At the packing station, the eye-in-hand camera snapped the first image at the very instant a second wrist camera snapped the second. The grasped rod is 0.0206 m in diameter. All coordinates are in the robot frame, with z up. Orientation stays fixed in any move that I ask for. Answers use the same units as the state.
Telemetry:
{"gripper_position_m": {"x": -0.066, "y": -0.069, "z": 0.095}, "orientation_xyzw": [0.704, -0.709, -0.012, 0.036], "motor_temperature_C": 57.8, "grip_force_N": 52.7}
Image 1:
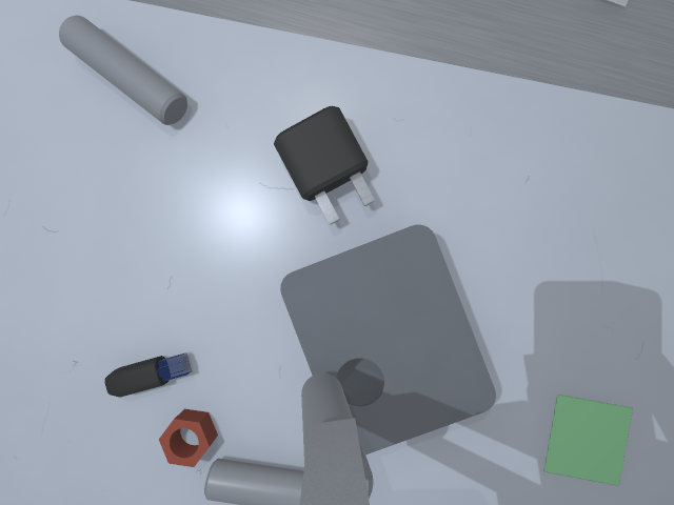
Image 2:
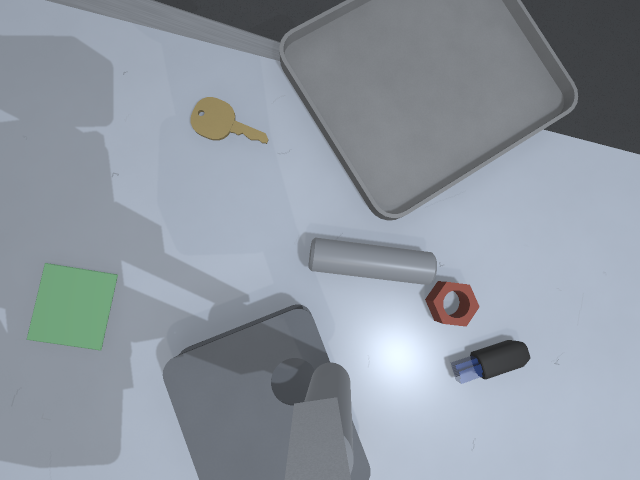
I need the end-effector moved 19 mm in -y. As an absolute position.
{"x": -0.066, "y": -0.088, "z": 0.095}
